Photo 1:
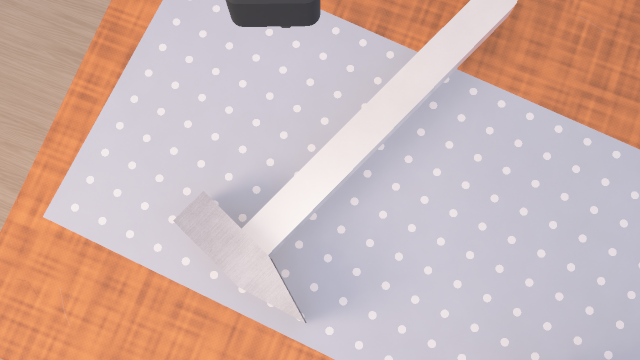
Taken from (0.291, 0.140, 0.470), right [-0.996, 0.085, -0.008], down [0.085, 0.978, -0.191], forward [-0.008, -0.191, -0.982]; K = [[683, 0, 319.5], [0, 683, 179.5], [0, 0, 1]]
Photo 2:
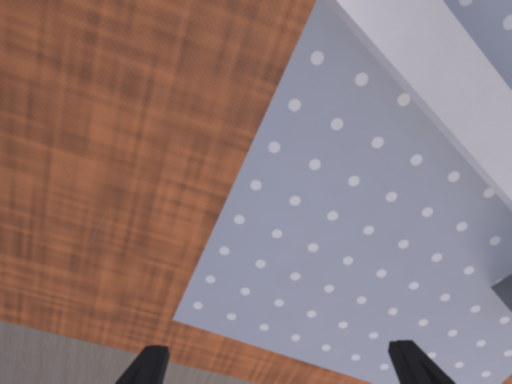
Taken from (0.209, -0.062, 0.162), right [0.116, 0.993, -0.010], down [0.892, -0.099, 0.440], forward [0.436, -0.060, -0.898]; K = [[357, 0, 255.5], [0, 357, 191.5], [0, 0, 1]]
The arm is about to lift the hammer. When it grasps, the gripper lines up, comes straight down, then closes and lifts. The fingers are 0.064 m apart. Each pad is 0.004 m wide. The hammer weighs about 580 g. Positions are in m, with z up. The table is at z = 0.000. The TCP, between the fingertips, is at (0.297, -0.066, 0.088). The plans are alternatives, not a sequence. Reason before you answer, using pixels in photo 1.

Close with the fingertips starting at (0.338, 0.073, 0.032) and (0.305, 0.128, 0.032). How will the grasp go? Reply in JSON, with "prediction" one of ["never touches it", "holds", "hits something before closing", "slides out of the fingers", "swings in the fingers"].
Open fingertips: (242, 215) and (300, 296)
Their height above the table: 0.032 m
Way in: clear.
Between the pads: nothing. They close 0.005 m short of it.
Answer: {"prediction": "never touches it"}

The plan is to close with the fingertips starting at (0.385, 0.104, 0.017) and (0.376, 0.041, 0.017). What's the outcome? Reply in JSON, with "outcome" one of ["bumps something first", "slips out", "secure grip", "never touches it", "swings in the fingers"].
Open fingertips: (178, 270) and (187, 175)
Their height above the table: 0.017 m
Way in: clear.
The fingers overlap it by 0.011 m from their tips.
They meet a corner or a slope.
That's too steep for friction to hold.
Answer: {"outcome": "slips out"}
